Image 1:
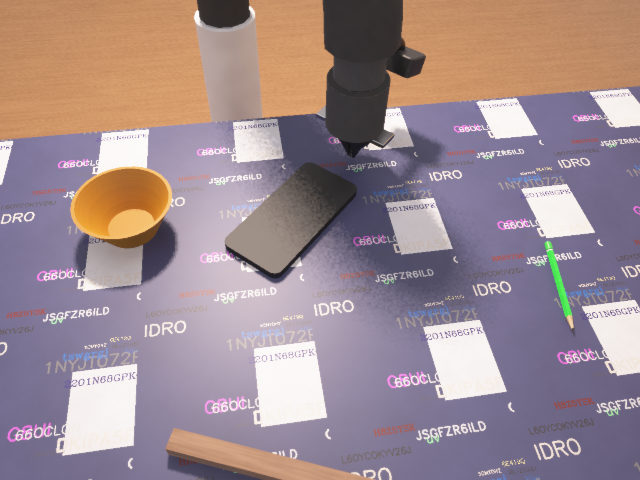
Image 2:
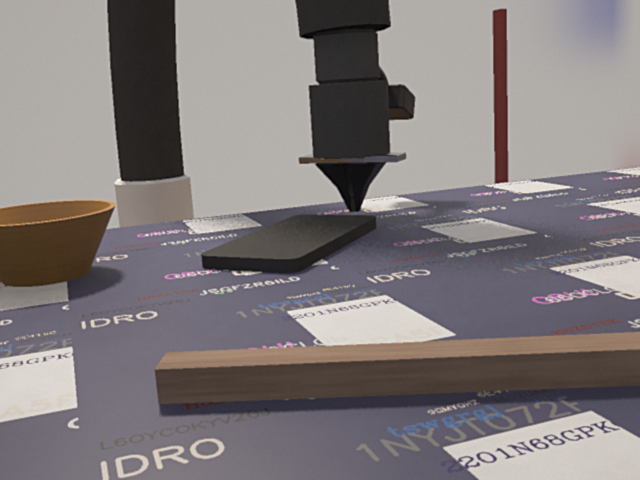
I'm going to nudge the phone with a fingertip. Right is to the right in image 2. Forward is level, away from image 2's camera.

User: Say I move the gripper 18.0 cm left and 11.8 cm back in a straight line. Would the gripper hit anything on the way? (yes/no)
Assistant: yes
